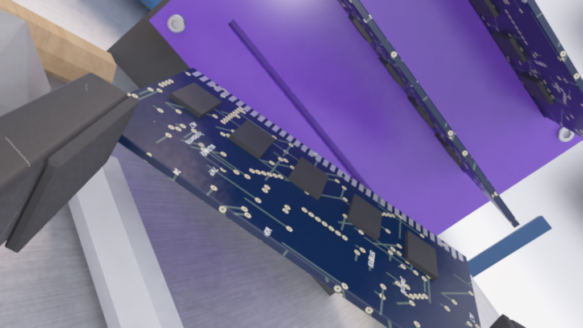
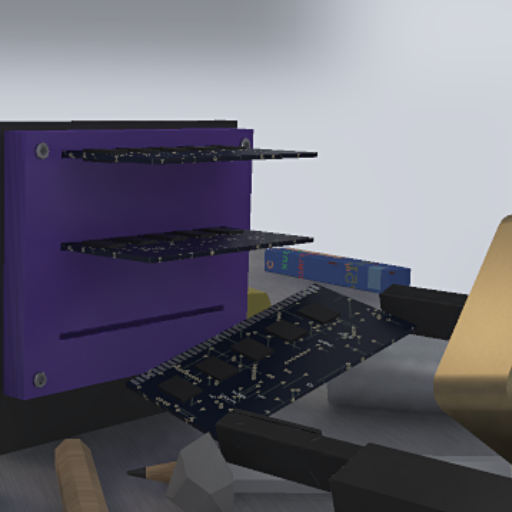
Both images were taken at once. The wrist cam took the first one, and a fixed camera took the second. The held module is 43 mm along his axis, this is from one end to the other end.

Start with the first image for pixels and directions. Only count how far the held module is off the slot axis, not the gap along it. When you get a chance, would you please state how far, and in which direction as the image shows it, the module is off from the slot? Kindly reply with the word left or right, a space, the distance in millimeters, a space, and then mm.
right 1.3 mm
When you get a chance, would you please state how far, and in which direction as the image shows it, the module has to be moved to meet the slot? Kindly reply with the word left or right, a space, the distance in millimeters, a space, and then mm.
left 1.3 mm
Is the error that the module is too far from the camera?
No
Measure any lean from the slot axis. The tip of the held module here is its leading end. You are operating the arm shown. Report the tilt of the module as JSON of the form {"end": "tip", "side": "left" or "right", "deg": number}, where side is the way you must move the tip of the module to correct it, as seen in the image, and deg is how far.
{"end": "tip", "side": "left", "deg": 12}
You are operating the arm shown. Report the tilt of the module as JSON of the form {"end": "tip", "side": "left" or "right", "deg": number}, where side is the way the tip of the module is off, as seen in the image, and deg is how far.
{"end": "tip", "side": "right", "deg": 12}
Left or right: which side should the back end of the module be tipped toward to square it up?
Right
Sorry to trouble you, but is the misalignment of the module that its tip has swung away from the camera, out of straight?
Yes
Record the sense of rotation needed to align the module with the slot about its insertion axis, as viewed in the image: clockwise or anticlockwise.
clockwise
